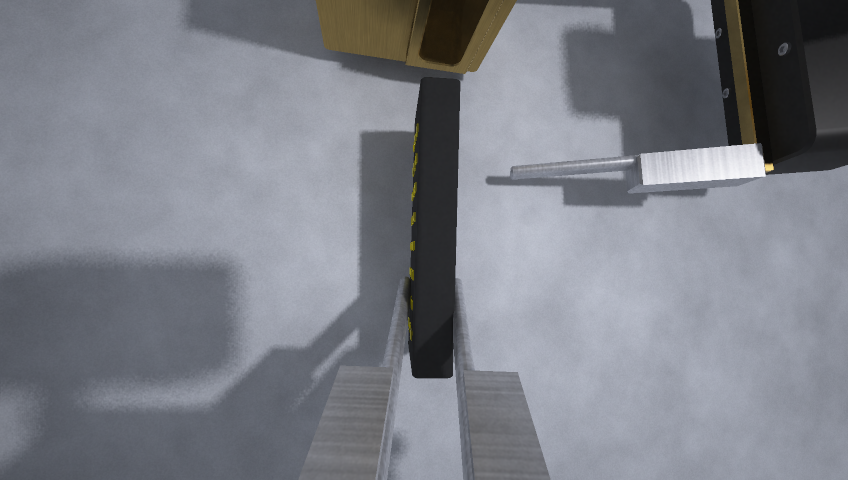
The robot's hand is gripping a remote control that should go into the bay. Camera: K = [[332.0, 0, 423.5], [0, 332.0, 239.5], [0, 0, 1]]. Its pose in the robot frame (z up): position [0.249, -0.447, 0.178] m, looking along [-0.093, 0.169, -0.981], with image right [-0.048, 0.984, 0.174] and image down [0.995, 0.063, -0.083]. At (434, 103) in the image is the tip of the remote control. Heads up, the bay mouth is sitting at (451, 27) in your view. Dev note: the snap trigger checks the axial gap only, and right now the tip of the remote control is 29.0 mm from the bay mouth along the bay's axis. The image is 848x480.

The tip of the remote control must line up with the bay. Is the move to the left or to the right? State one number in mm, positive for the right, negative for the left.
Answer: +5.8
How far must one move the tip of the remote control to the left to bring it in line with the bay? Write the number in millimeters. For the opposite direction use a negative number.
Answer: -5.8
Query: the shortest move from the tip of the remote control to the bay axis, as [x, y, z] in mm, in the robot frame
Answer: [0.0, 3.7, 10.9]
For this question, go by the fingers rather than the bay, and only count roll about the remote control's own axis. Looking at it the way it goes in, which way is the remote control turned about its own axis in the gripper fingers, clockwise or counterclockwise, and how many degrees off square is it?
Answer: 6° clockwise
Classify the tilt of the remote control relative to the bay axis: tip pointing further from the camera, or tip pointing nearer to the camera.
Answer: Nearer
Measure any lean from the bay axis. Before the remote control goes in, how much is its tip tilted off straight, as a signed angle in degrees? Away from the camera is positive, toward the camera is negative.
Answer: -4°
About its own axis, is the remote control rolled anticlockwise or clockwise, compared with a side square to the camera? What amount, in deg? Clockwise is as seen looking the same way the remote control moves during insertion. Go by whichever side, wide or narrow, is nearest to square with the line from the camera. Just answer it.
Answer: 6° clockwise
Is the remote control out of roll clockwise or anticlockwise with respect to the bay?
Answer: Anticlockwise
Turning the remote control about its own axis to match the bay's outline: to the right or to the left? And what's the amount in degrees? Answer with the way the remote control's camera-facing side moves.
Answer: 5° right
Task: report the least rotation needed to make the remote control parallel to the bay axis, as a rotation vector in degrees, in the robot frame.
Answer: [0, -3, -2]
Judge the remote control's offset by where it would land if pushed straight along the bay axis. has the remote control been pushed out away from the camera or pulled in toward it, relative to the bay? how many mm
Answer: pushed out away from the camera, 9.9 mm
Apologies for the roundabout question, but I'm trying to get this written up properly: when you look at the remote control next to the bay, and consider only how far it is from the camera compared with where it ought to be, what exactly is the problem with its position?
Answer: It's too far from the camera
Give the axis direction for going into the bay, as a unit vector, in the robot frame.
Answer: [-1.00, 0.00, 0.00]
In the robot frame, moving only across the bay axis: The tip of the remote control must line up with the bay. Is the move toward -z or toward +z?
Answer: +z
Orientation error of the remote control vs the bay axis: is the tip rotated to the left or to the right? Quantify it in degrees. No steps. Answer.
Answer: 1° left
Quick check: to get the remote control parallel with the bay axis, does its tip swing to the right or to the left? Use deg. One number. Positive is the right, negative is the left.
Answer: +1
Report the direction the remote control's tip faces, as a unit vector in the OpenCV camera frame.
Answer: [0.03, -1.00, 0.03]
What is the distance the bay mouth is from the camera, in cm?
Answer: 17.0 cm
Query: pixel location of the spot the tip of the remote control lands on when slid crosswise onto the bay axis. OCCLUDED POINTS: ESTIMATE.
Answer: (448, 91)
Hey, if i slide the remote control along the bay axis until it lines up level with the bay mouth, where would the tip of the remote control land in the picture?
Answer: (437, 43)
